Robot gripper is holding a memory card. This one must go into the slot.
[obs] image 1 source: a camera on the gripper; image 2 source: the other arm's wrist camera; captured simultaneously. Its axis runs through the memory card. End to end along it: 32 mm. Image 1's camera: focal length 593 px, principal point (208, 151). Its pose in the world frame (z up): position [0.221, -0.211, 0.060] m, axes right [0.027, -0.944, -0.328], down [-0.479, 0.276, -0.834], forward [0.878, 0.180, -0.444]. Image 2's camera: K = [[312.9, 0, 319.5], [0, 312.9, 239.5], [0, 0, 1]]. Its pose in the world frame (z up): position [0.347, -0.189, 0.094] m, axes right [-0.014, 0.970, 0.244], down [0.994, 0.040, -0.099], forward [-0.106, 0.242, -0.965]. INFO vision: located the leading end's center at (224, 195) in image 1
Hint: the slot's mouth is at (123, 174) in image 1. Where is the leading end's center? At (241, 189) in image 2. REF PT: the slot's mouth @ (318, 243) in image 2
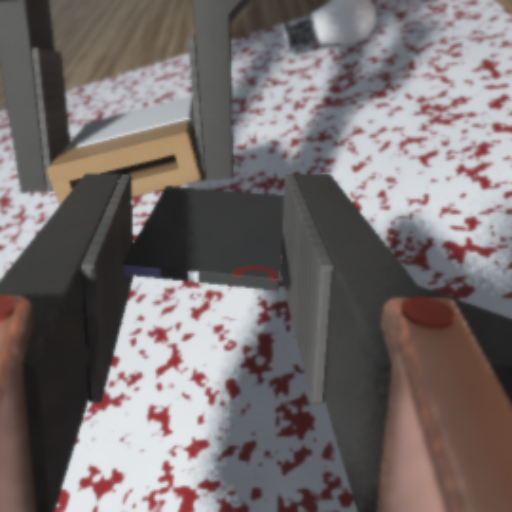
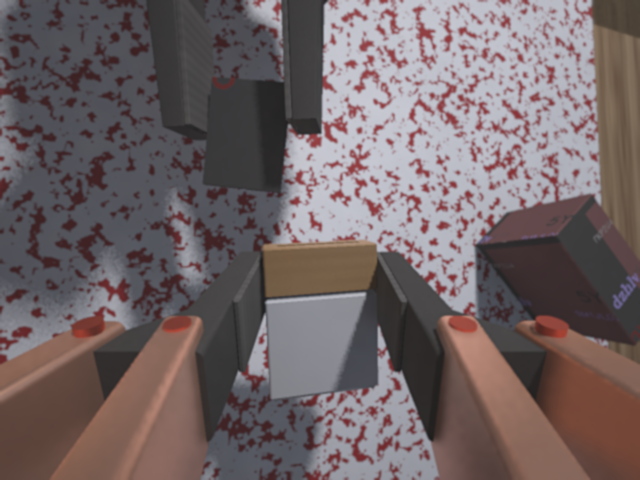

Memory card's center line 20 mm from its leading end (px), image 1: (210, 240)
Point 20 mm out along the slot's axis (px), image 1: (109, 206)
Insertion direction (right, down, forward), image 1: [0.00, -0.28, 0.96]
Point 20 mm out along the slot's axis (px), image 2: (316, 177)
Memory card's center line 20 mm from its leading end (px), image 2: (248, 121)
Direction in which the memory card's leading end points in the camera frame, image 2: [-0.12, 0.99, 0.07]
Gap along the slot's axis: 17.4 mm
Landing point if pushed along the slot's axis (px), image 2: (244, 245)
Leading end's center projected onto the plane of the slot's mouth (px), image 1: (222, 168)
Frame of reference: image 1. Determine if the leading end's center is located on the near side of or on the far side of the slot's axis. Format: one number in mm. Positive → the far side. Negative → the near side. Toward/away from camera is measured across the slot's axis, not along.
-5.8
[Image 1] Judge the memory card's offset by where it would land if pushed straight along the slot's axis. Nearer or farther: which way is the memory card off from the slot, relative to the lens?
Nearer
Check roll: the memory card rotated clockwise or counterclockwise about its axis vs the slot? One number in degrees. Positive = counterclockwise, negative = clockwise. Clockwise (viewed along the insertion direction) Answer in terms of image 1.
-17
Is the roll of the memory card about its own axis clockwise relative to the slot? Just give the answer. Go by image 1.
Yes
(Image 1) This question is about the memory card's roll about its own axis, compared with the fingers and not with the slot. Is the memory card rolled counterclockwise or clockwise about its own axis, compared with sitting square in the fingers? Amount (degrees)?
1 deg clockwise
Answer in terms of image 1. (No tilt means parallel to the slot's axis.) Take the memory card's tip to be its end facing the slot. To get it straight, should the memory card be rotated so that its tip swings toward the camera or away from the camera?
Away from the camera
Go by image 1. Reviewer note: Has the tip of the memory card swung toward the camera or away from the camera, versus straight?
The tip has swung 4° toward the camera.
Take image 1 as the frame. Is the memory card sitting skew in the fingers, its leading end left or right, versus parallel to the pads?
Right
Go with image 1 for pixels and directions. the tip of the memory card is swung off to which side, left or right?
right
